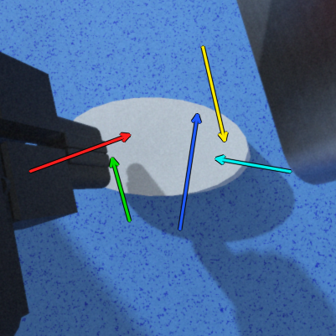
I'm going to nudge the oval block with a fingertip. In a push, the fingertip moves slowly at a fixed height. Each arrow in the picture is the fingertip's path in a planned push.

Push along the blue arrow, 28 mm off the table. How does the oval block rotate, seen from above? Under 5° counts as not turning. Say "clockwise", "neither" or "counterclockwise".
counterclockwise
